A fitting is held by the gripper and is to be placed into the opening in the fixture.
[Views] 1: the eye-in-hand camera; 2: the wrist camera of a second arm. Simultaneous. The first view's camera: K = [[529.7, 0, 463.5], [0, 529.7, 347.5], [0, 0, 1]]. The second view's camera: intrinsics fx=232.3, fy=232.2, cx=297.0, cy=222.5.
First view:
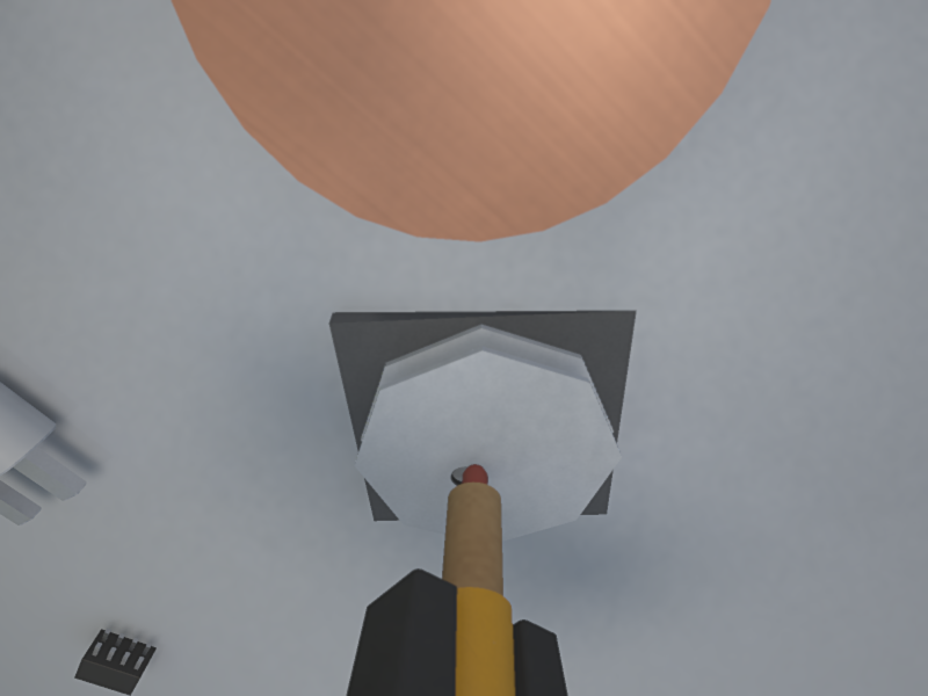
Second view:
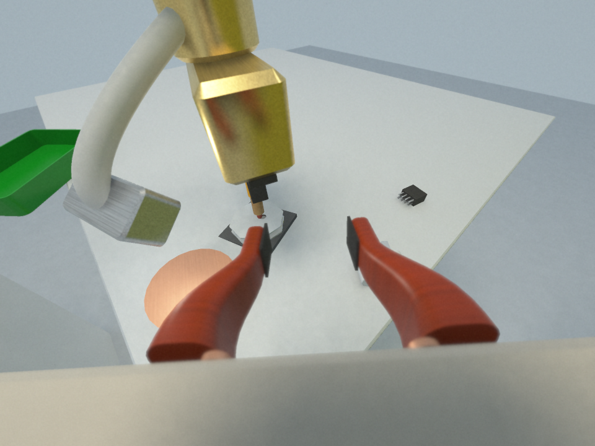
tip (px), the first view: [475, 470]
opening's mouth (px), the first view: [466, 477]
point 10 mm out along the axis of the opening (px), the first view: [465, 513]
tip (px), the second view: [259, 217]
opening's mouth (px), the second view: [262, 216]
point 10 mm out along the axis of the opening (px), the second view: [261, 209]
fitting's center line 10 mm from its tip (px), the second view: [258, 210]
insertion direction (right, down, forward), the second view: [0.08, 0.70, 0.71]
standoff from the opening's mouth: 0.2 mm
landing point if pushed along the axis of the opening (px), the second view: [260, 217]
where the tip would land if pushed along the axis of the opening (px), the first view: [475, 469]
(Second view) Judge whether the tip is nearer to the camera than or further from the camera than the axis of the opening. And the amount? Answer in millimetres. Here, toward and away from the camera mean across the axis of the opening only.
0.4 mm nearer
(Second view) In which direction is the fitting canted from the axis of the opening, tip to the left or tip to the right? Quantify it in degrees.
2.8 degrees left
